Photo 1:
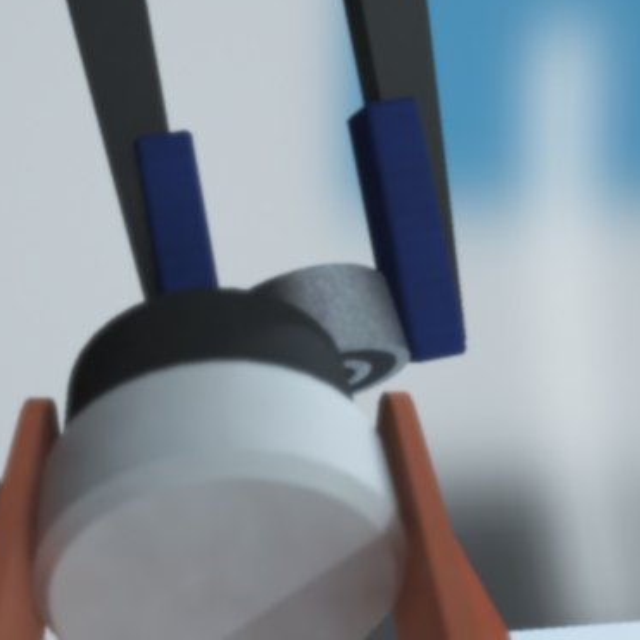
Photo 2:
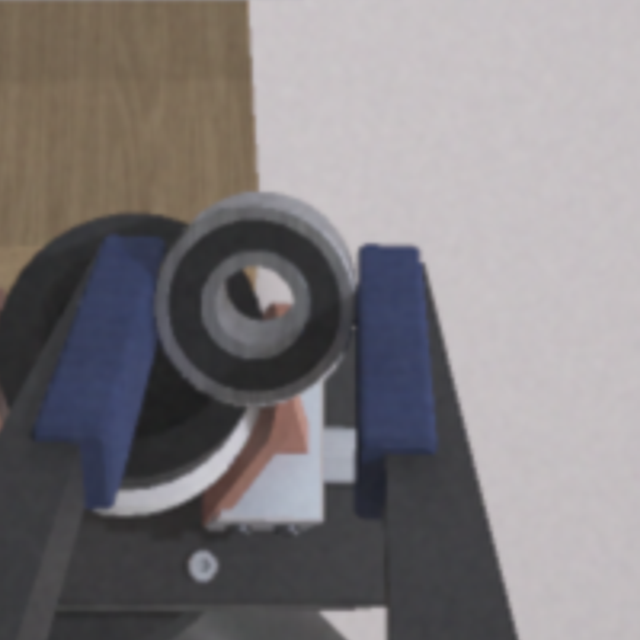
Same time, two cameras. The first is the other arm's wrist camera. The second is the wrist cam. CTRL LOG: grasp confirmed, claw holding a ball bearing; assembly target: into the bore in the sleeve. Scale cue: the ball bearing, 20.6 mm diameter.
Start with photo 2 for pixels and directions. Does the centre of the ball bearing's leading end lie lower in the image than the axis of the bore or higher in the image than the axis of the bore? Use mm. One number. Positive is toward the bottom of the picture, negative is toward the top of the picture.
-4.8
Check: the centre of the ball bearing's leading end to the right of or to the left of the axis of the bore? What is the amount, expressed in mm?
Right, 13.5 mm
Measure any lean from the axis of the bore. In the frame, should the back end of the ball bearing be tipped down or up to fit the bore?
up
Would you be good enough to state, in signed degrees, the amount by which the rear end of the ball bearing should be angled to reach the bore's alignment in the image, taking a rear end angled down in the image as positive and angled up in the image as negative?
-27°
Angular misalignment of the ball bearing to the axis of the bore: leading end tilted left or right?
Right
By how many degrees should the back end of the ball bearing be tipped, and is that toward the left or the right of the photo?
9°, toward the right.
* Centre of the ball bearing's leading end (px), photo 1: (323, 380)
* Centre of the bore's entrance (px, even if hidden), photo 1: (208, 397)
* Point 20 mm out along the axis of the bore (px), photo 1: (199, 281)
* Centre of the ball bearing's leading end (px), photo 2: (261, 285)
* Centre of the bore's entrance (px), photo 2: (132, 339)
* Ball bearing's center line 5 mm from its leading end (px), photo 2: (258, 295)
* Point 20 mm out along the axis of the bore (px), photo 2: (133, 290)
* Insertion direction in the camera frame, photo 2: [-0.15, 0.42, 0.90]
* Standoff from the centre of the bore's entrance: 6.6 mm
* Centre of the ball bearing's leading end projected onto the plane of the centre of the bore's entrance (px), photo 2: (255, 301)
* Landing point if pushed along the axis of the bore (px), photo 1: (332, 421)
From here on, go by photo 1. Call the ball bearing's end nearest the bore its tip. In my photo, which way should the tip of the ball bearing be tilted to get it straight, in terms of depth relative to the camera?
Toward the camera
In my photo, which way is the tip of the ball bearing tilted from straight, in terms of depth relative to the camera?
Away from the camera
